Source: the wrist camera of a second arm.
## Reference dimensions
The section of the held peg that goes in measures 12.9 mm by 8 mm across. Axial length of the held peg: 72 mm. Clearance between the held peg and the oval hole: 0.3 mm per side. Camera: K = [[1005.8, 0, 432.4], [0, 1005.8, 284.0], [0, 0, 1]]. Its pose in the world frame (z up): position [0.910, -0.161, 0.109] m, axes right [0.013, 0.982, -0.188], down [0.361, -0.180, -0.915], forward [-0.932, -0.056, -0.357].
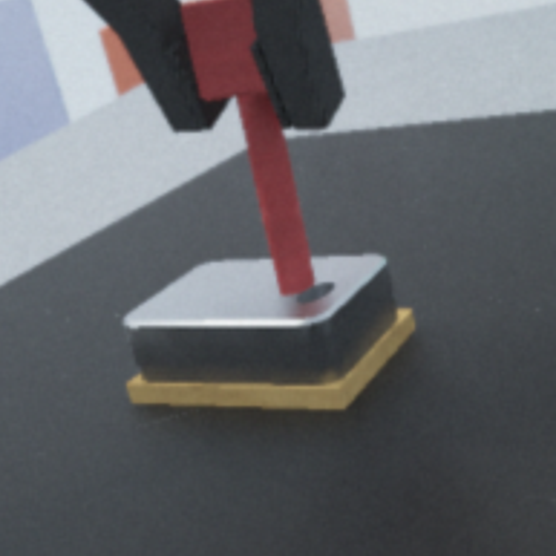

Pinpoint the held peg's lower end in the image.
(297, 287)
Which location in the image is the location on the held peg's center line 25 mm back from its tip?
(276, 191)
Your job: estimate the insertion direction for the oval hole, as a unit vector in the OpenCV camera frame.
[0.19, 0.91, 0.36]
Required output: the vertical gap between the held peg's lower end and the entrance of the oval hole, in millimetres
1.6
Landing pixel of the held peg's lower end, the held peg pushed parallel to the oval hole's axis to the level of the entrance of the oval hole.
(299, 292)
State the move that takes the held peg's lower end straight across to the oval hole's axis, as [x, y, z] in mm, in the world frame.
[2.1, 4.7, 0.0]
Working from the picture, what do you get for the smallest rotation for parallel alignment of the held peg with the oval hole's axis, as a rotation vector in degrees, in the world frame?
[1, 3, 0]
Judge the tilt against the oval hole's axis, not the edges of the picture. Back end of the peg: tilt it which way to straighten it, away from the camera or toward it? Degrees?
Toward the camera, 3°
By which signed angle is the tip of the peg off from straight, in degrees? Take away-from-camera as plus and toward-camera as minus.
-3°
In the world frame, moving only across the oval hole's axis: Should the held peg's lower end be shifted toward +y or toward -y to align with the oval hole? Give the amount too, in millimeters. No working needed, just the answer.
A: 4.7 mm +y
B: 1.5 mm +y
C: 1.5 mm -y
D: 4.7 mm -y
A
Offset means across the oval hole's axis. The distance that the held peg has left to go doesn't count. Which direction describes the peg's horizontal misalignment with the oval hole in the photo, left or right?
Left
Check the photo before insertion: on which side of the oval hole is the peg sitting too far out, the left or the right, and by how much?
The left, 4.2 mm
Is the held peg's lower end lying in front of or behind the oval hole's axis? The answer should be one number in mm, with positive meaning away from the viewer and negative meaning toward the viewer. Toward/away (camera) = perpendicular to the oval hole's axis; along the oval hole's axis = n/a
2.9
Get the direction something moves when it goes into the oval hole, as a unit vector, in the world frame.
[0.00, 0.00, -1.00]
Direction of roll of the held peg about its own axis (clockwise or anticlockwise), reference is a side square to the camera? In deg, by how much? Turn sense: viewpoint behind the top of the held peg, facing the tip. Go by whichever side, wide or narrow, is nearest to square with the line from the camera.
31° clockwise
